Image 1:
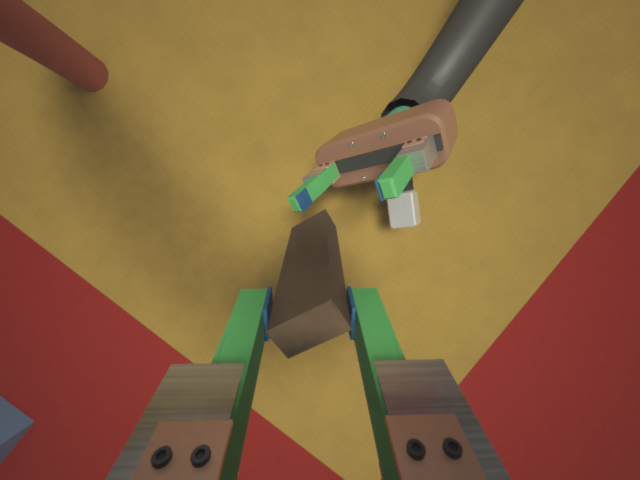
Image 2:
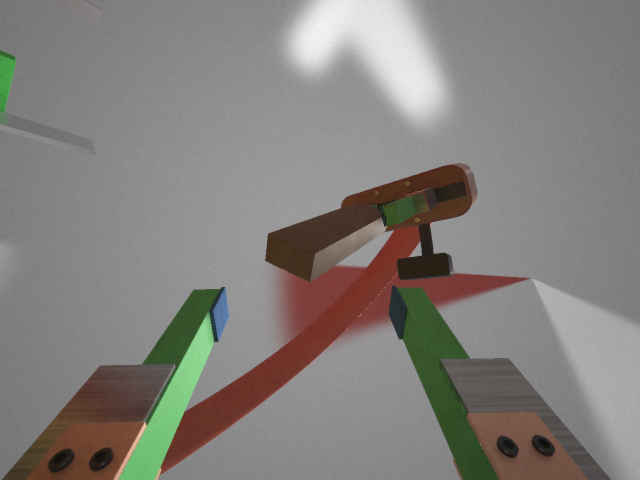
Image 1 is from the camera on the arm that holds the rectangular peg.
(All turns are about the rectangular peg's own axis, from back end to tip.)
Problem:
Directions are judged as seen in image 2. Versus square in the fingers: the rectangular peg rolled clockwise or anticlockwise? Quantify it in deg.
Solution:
clockwise, 31.1°
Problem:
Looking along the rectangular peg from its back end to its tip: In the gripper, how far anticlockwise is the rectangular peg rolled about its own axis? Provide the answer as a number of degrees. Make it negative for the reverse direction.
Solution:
31.1
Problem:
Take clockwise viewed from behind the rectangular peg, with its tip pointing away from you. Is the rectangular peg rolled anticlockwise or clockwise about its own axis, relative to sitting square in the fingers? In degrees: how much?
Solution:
anticlockwise, 31.1°
